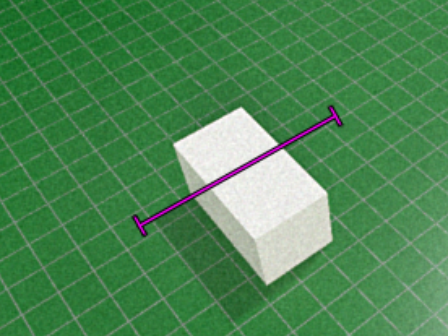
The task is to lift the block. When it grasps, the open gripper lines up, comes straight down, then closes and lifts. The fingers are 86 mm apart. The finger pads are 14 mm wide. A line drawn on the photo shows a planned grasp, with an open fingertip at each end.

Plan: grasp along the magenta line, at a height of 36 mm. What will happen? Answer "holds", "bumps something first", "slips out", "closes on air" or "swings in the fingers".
closes on air
